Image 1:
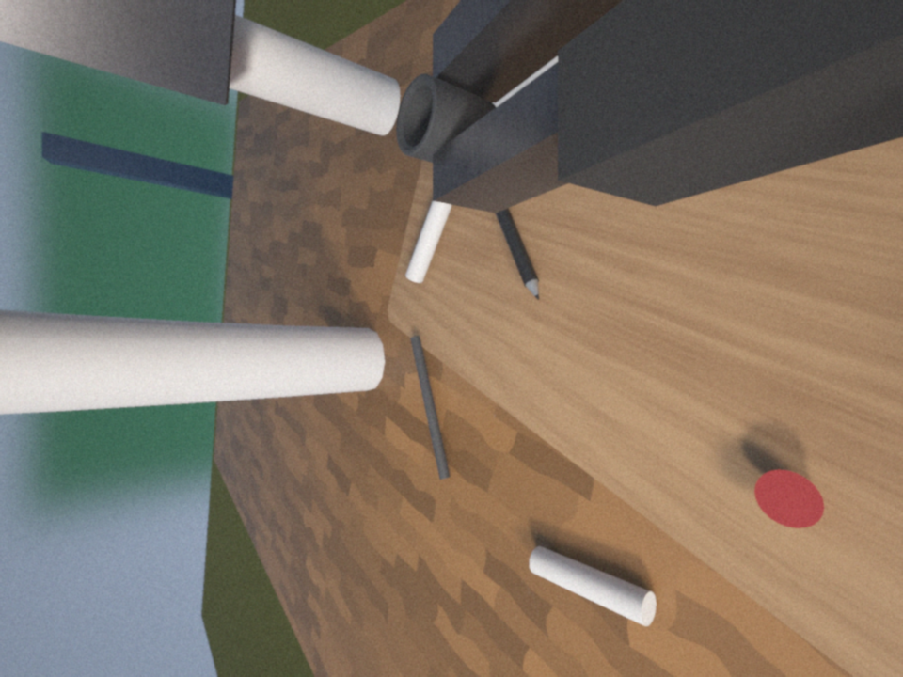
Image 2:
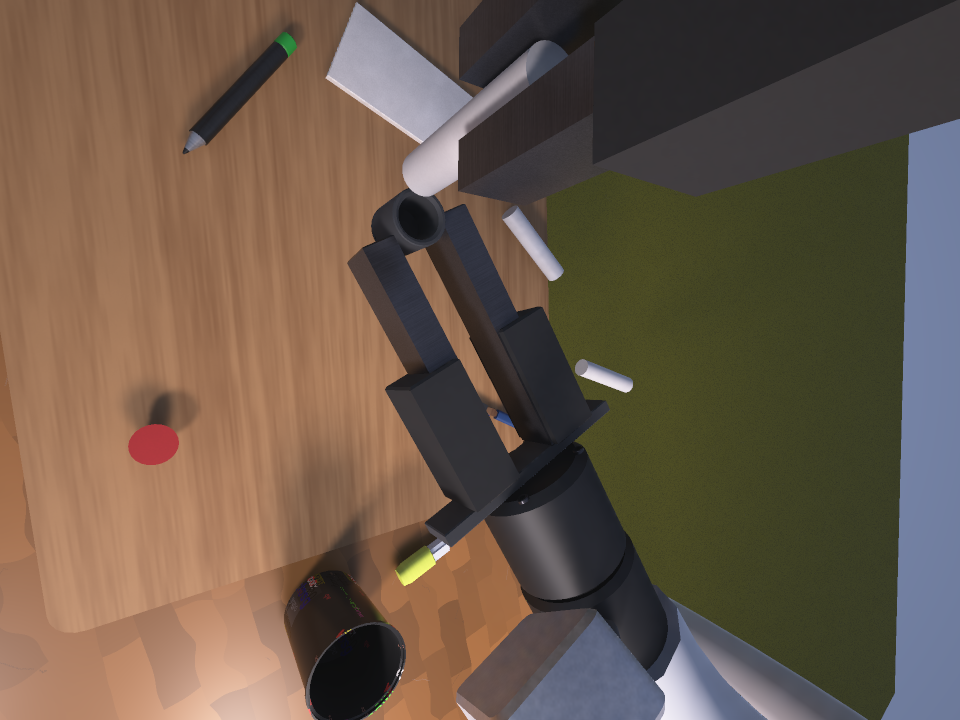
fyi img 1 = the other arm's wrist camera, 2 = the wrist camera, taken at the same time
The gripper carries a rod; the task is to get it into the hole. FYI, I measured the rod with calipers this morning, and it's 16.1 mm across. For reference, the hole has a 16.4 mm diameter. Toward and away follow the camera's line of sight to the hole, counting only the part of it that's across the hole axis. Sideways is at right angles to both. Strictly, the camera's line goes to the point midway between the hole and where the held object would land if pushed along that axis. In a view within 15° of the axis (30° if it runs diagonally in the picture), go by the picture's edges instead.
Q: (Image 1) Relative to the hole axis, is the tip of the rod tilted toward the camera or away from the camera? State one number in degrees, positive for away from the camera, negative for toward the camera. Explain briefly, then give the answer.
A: Tip at (387,107)
30 mm back along its center line: (286,71)
If it were straight, that would be at (286,71)
The difference has a component of 0.0 px away from the camera
At about 0.98 px/mm, that's 0.0 / 0.98 = 0.0 mm
Its rear end leans asin(0.0 / 30) = 0° that way
Final answer: 0
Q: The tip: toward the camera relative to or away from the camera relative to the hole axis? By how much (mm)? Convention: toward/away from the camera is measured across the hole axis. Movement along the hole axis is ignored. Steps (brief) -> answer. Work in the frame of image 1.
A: Image 1: tip at (387,107), hole at (414,115)
Image 2: tip at (422,174), hole at (420,216)
Let g be the gap along the axis, d the offset away from image 1's camera, and s the offset downward in image 1
s ≈ 0.5 mm
In image 1 it looks 8.5 mm out along the axis: 0.89 g + 0.46 d = 8.5
In image 2 it looks -12.5 mm across the axis (down is positive): -0.81 d - 0.59 s = -12.5
Solving: g = 1.8 mm, d = 15.1 mm
Final answer: Away, 15.1 mm
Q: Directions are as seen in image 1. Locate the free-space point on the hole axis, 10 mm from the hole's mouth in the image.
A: (382,104)
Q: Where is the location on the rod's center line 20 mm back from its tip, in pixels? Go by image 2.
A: (448,154)
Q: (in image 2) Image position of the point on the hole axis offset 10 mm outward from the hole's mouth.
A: (432,210)
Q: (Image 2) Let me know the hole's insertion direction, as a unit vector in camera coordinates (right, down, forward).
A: [-0.53, -0.03, 0.85]
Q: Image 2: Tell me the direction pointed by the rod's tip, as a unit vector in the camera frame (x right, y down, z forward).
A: [-0.53, -0.03, 0.85]
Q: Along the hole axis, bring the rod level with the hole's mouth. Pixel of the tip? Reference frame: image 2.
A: (420,175)
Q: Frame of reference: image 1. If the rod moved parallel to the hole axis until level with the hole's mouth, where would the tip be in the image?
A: (391,109)
